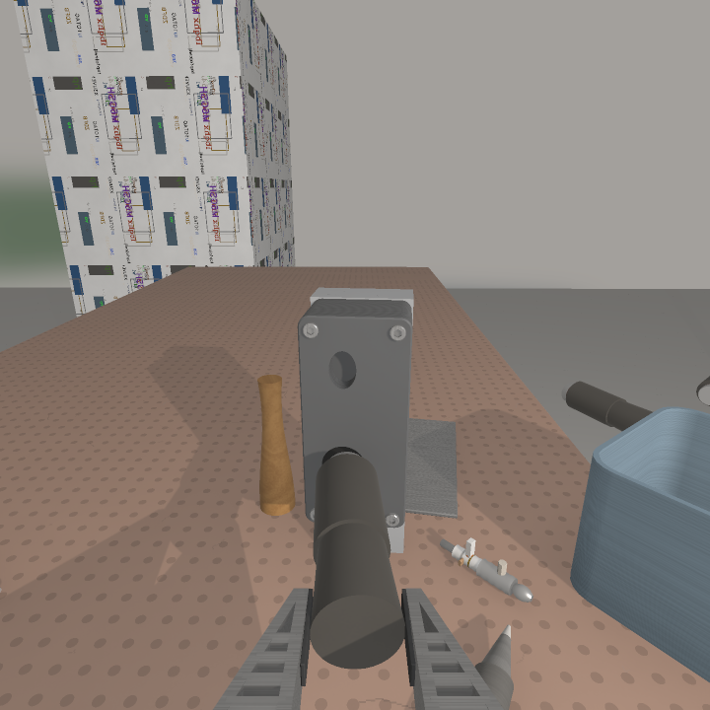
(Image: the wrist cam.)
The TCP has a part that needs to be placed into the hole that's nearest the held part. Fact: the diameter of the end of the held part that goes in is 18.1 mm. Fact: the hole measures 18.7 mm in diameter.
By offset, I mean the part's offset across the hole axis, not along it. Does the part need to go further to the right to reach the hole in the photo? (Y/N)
N
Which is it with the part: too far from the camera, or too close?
Too close to the camera, 2 mm.
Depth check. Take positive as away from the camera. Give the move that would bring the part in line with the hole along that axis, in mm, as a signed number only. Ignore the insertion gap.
+2
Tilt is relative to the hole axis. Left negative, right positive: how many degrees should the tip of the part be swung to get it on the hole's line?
9°
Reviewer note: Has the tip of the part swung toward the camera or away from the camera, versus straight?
The tip has swung 3° away from the camera.
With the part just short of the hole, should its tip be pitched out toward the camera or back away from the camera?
Out toward the camera
